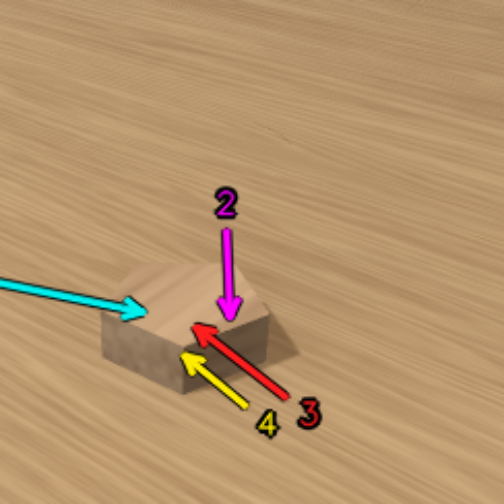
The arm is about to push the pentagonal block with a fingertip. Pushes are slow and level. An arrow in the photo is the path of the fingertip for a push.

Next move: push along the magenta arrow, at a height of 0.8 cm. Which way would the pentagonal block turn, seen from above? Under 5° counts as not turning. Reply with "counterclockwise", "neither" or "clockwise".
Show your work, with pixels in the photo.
The push goes from (226, 231) to (230, 316).
In the photo, it goes mostly down.
The center of mass is at (184, 321). Projected to the push's height, it's at (184, 314).
The push's line passes right of the center of mass.
Pushing down, right of the center of mass, turns it clockwise.
Answer: clockwise
